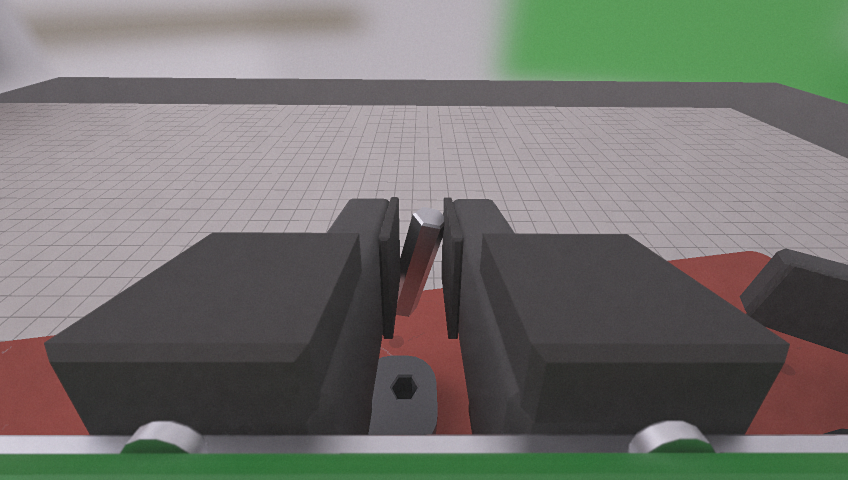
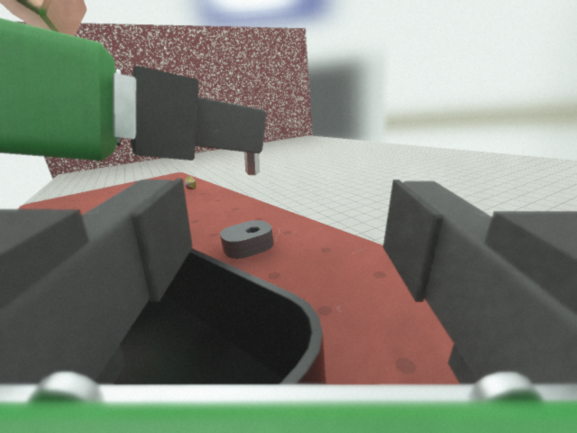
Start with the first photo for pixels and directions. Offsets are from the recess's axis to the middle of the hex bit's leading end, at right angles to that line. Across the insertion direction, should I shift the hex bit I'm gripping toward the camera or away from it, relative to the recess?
I should shift it toward the camera.

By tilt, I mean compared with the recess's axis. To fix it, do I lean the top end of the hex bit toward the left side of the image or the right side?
Left side
